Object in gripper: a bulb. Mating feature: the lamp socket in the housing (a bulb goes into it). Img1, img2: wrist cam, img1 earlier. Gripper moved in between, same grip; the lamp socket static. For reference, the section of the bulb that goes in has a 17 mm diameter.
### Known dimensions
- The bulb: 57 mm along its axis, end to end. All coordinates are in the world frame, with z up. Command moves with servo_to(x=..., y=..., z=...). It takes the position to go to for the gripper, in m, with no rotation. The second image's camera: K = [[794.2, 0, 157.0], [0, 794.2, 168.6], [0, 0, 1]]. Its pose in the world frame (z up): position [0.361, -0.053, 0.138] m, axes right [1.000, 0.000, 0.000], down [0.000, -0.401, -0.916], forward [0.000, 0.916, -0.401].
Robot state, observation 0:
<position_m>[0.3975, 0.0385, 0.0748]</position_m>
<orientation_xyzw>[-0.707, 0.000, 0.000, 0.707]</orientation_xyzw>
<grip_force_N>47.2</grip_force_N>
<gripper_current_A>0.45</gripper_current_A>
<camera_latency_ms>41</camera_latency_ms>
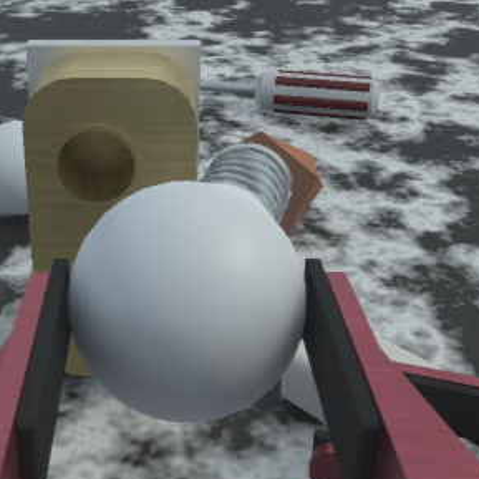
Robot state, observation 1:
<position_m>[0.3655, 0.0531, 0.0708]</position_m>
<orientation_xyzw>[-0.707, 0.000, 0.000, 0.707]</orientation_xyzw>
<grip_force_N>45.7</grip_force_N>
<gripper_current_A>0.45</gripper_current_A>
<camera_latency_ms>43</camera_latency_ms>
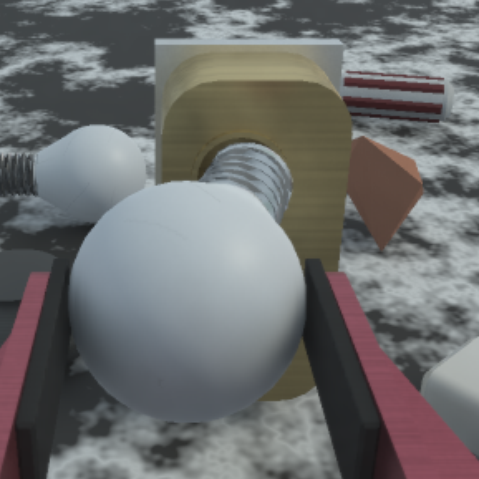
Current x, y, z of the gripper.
[0.3655, 0.0531, 0.0708]
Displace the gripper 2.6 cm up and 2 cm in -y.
servo_to(x=0.3655, y=0.0331, z=0.0968)
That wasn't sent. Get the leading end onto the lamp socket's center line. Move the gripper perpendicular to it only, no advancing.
servo_to(x=0.3650, y=0.0531, z=0.0644)
